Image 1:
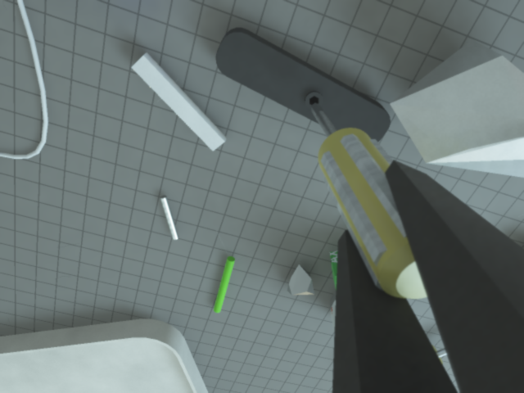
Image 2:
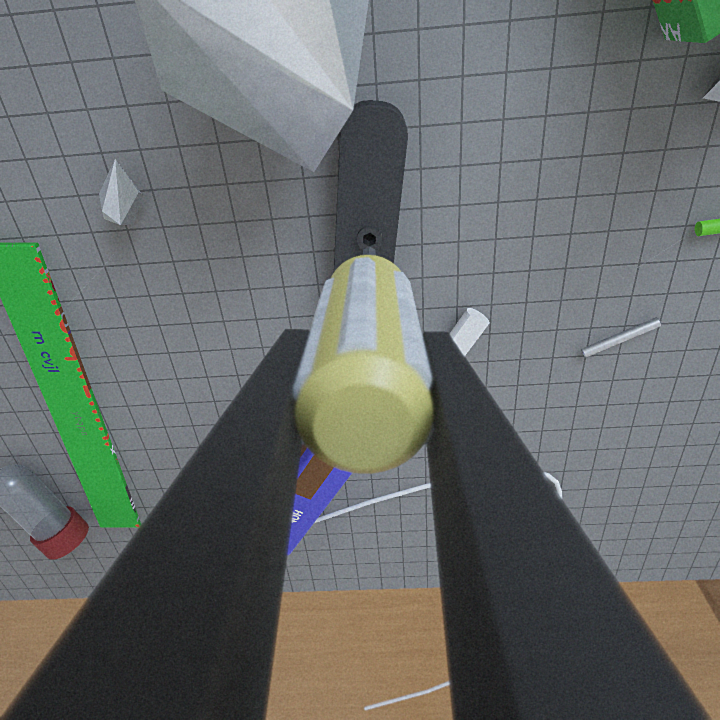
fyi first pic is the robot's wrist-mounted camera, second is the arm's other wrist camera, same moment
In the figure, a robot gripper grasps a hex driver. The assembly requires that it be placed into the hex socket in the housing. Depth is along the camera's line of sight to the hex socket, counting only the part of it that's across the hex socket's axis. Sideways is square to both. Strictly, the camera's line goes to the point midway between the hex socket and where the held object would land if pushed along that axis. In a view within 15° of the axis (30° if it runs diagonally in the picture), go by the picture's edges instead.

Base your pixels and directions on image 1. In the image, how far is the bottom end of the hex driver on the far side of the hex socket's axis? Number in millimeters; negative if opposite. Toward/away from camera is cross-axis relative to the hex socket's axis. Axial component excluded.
-1

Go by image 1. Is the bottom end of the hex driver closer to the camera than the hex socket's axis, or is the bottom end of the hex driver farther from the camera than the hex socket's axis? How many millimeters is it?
Closer, 1 mm

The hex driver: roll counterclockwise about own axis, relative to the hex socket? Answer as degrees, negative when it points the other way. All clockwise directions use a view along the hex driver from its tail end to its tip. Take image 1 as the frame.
+4

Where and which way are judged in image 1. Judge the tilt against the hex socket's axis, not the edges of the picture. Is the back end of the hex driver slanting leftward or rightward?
It slants rightward.

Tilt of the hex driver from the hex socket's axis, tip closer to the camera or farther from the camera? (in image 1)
Closer

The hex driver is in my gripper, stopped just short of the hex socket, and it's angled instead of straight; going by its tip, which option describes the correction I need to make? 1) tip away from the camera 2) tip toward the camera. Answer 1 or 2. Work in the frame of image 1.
1

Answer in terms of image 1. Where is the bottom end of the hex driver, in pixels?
[315, 107]

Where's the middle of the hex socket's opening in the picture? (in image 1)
[314, 101]

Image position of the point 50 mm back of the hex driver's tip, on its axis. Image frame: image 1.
[349, 160]

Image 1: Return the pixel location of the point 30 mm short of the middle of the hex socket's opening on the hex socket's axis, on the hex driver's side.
[322, 123]

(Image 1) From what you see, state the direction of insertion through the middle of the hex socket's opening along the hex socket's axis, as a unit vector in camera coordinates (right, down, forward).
[0.00, -0.53, 0.85]

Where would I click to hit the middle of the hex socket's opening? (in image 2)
[369, 239]

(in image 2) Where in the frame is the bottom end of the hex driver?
[369, 253]

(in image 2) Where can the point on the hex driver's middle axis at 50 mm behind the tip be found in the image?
[367, 301]

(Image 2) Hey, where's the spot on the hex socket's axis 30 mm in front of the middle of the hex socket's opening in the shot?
[369, 275]

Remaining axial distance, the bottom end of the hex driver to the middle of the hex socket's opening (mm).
10 mm

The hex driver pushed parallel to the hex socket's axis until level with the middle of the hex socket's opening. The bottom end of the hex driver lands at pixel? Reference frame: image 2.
[369, 241]

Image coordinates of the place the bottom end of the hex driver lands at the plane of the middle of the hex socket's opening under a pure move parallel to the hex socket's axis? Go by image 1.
[312, 100]
